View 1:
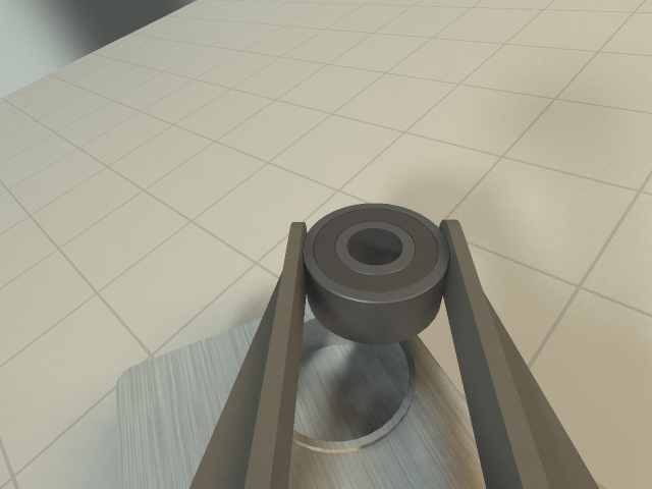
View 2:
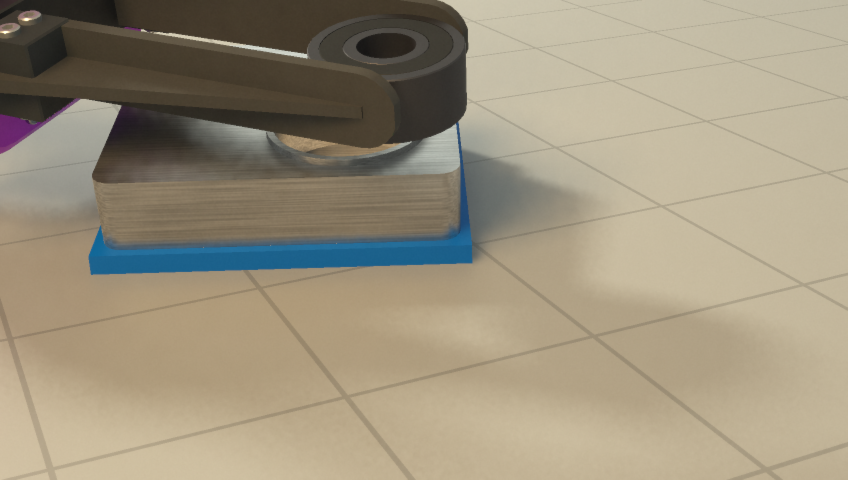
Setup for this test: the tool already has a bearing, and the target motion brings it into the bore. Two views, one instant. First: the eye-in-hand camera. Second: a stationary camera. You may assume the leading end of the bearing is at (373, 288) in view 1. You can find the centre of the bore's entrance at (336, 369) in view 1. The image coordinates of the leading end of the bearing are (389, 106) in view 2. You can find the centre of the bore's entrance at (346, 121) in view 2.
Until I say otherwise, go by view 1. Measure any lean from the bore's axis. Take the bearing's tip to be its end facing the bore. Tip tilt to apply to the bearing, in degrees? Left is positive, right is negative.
-2°

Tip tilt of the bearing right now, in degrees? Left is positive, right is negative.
+2°

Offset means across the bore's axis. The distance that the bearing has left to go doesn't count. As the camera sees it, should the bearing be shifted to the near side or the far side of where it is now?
the near side

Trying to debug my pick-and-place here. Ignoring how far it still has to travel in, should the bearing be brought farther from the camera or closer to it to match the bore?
Closer
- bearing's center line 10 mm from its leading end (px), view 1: (374, 263)
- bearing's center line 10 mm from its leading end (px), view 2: (387, 69)
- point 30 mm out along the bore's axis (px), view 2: (340, 15)
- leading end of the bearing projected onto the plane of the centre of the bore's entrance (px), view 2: (391, 151)
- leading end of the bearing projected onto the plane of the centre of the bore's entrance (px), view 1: (373, 316)
